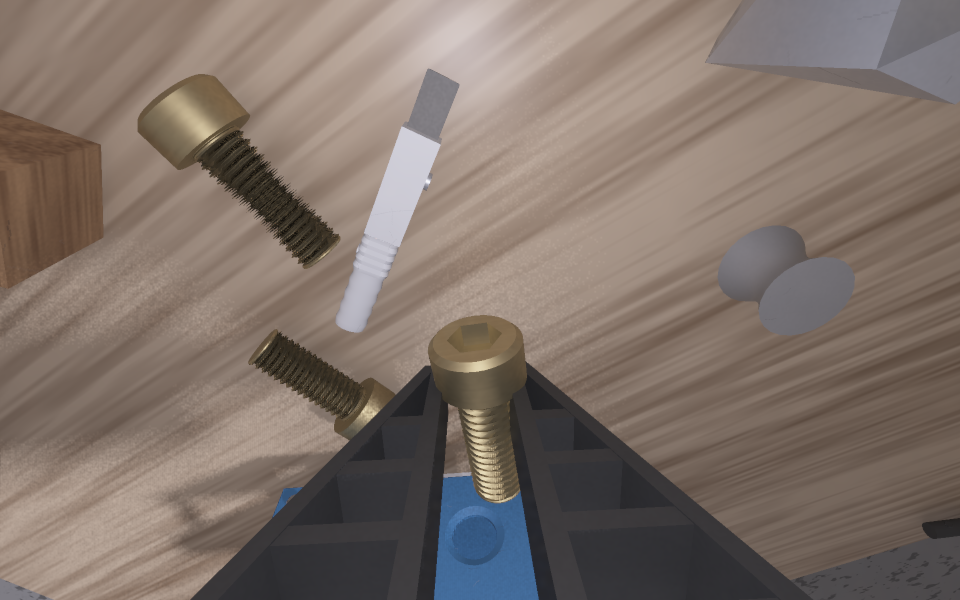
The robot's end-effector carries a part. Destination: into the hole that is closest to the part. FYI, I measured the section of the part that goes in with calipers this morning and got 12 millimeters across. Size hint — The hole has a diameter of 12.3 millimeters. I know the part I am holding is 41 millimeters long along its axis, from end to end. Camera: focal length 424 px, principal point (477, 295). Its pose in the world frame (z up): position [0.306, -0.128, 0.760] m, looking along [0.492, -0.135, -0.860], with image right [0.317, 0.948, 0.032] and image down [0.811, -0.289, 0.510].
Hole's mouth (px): (474, 533)
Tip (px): (498, 482)
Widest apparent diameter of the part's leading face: 48 px
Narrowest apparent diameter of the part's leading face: 41 px
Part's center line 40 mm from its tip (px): (475, 342)
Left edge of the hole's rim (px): (452, 536)
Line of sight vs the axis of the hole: 30°
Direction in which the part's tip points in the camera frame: [0.14, 0.88, 0.46]
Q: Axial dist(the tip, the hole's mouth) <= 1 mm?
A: No
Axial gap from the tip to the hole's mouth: 25.5 mm
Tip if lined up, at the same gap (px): (467, 473)
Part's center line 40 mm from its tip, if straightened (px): (491, 348)
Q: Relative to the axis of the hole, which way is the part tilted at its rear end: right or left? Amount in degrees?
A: Left, 4°
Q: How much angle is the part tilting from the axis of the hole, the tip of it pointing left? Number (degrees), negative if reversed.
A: -4
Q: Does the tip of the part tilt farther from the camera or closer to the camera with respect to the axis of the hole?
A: Closer
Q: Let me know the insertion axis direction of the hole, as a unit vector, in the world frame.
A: [0.97, -0.26, 0.00]
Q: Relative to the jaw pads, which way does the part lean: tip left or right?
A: Right
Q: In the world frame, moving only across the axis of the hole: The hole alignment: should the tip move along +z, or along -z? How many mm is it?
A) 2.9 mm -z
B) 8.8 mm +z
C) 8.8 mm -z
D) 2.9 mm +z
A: A
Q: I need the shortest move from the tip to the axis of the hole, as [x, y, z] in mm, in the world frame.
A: [-1.9, -7.0, -2.9]
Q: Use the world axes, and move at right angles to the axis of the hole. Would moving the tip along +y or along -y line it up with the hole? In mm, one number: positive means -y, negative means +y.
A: 7.0
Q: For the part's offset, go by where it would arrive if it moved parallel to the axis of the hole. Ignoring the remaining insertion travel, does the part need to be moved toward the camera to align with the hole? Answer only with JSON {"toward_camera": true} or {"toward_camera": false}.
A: {"toward_camera": false}
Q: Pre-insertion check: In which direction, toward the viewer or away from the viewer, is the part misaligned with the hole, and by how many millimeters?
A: Toward the viewer, 3.1 mm
